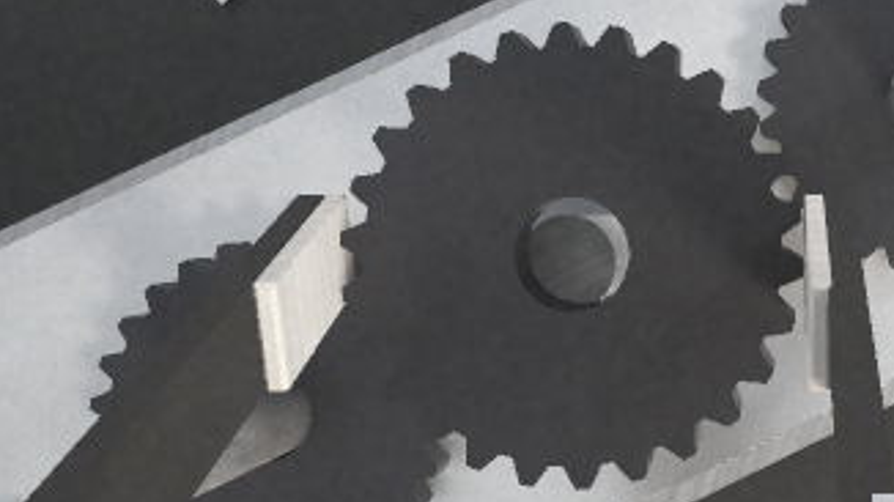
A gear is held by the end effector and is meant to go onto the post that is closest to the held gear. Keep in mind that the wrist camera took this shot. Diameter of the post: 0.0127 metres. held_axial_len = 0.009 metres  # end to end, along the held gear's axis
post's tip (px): (566, 263)
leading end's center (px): (582, 248)
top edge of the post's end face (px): (567, 214)
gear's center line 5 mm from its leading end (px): (576, 251)

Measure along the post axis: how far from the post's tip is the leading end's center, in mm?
Can't tell exactly from nearly end-on: probably 0 to 14 mm. A look from the side would help.
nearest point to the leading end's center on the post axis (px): (560, 265)
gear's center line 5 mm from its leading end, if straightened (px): (576, 249)
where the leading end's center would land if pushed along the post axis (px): (588, 247)

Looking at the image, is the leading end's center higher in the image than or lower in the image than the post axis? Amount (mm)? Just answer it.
higher, 2 mm

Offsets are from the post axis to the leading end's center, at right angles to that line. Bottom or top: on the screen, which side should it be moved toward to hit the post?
bottom

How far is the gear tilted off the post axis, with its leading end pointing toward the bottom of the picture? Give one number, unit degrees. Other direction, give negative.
-3

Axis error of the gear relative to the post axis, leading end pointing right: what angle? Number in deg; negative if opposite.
0

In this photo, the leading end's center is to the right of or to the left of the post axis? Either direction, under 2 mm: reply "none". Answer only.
right

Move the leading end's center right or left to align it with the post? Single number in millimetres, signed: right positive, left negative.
-3
